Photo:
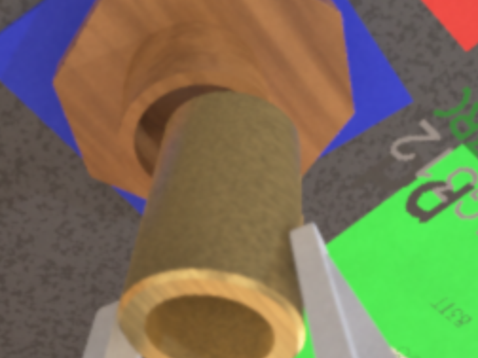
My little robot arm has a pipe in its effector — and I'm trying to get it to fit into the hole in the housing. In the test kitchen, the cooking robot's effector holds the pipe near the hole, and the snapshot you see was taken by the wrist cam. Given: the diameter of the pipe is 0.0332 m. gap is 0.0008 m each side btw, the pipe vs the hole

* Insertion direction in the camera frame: [-0.10, -0.43, 0.90]
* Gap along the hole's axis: 10.9 mm

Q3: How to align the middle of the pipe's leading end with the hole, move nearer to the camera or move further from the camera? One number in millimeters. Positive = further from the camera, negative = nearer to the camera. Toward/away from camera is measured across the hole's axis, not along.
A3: 5.2

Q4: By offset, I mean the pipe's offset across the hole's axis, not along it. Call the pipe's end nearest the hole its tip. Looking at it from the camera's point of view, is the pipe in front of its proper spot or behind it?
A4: front
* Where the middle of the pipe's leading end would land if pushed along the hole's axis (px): [226, 120]
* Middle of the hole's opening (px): [200, 141]
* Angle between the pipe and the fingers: 18°
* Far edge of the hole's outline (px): [208, 191]

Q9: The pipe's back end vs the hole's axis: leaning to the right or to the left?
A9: Left

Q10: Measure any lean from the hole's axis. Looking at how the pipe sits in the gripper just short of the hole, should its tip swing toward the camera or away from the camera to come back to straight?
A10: Its tip should swing 5° away from the camera.
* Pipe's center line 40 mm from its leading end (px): [213, 294]
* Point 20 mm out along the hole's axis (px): [206, 192]
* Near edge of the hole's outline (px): [190, 85]
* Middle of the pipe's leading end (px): [231, 145]
